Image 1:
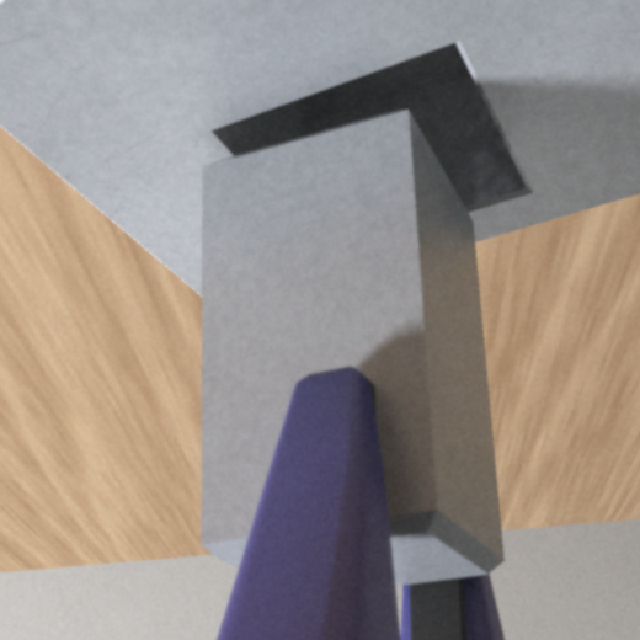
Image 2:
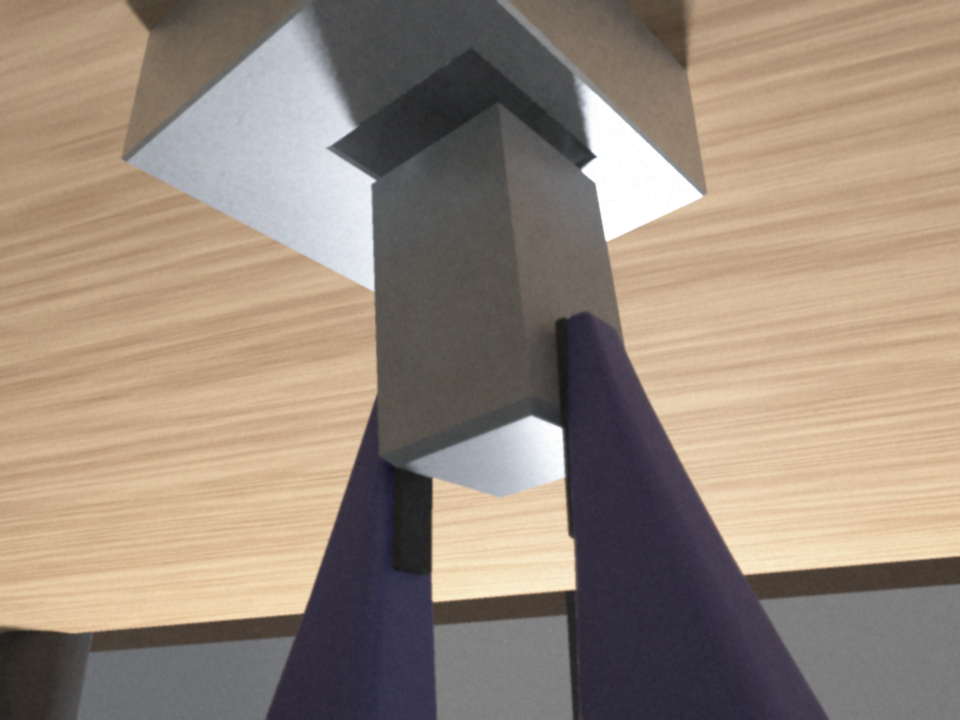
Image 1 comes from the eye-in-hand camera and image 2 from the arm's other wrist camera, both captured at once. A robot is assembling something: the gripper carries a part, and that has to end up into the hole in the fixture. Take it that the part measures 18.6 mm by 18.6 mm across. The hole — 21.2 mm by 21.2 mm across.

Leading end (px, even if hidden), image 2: (484, 175)
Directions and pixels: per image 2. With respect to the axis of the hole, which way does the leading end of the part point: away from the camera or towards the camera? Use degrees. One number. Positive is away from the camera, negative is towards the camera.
-1
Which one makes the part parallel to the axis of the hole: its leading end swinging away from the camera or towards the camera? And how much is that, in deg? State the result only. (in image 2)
Away, 1 degree
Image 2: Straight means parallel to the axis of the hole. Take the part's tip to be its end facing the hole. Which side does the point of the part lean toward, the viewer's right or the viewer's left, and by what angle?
The viewer's left, 4°
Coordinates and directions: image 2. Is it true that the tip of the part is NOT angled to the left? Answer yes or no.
no
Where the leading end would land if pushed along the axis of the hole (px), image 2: (484, 168)
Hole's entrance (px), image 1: (382, 163)
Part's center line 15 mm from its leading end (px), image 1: (351, 335)
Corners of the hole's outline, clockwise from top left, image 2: (330, 148), (470, 50), (593, 156), (457, 230)
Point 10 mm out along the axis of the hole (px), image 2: (463, 224)
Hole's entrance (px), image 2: (463, 152)
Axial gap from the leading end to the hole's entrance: 0.9 mm
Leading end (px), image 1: (344, 184)
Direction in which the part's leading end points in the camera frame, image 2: [-0.08, -0.89, 0.44]
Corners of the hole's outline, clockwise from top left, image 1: (218, 132), (456, 46), (527, 191), (325, 253)
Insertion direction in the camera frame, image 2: [-0.01, -0.89, 0.46]
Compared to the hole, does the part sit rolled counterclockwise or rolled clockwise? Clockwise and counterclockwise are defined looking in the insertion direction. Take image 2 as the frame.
Clockwise
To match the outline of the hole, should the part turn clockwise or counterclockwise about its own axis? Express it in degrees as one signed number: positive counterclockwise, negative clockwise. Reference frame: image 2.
2
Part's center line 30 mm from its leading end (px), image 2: (509, 412)
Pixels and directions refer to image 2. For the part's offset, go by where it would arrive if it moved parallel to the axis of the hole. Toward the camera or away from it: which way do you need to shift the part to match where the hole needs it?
Toward
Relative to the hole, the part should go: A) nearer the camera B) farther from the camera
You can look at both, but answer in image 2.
A
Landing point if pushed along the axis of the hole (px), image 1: (344, 175)
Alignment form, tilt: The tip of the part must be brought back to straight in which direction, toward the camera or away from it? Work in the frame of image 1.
The tip must be brought back 3° away from the camera.
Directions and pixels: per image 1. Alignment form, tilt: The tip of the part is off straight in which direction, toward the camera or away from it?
The tip is off straight by 3° toward the camera.
